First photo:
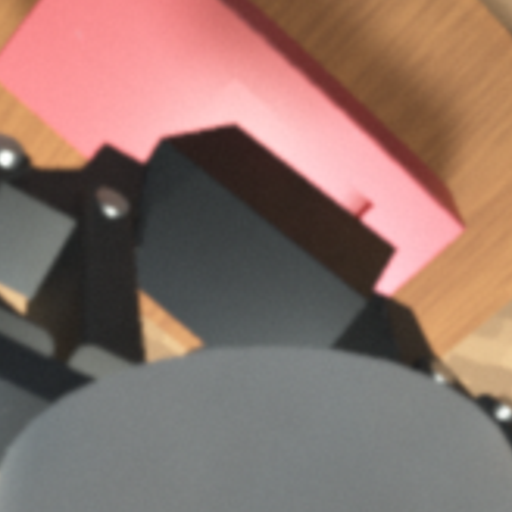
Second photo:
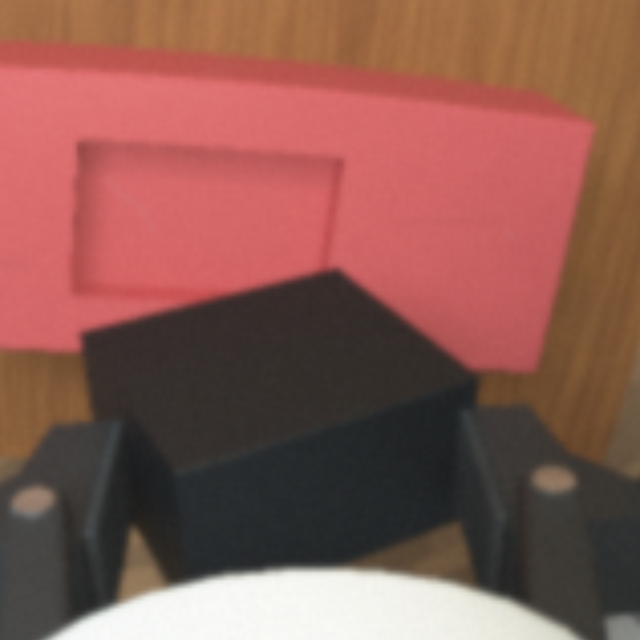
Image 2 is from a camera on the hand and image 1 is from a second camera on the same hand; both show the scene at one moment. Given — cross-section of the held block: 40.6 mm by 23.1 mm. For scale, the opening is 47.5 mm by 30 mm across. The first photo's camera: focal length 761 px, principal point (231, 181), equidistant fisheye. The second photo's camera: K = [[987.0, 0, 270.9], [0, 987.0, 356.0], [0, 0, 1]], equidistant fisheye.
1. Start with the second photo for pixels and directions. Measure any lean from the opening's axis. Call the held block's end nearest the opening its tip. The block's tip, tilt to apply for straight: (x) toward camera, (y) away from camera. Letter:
y
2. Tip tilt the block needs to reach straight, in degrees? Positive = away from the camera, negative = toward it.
+6°
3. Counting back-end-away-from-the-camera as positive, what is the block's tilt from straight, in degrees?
6 degrees
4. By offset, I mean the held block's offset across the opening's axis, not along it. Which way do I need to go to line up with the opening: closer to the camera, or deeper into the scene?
Closer to the camera.
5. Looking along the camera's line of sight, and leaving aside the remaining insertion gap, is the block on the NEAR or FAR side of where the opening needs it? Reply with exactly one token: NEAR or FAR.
FAR
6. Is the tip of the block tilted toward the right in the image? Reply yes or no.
no
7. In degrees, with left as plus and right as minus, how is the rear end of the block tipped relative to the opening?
-18°
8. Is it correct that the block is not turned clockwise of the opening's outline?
Yes
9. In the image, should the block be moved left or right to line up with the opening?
Right
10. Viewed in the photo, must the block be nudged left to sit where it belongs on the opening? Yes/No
No
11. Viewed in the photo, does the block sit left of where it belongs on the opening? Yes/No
Yes
